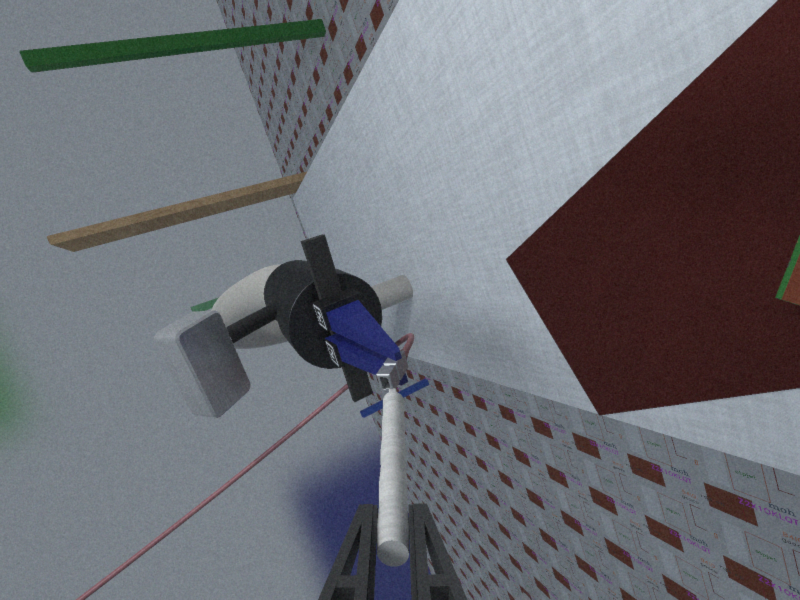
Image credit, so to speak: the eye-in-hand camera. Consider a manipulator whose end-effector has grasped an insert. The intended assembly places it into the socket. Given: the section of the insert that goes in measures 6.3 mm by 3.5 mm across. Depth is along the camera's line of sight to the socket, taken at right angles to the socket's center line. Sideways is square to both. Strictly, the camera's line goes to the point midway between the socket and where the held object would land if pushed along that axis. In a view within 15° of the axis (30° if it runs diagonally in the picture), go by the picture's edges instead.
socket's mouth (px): (385, 383)
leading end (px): (393, 393)
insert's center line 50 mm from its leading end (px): (393, 473)
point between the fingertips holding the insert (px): (393, 510)
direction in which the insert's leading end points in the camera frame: [-0.01, -0.36, 0.93]
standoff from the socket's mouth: 0.0028 m
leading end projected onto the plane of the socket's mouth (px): (395, 389)
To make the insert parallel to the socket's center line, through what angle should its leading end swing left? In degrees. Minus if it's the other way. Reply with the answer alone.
-16
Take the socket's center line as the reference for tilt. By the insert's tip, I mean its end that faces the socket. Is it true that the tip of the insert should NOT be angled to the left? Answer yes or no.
yes
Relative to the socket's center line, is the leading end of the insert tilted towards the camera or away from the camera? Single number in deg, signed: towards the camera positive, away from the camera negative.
-13
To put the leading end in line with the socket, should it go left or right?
left
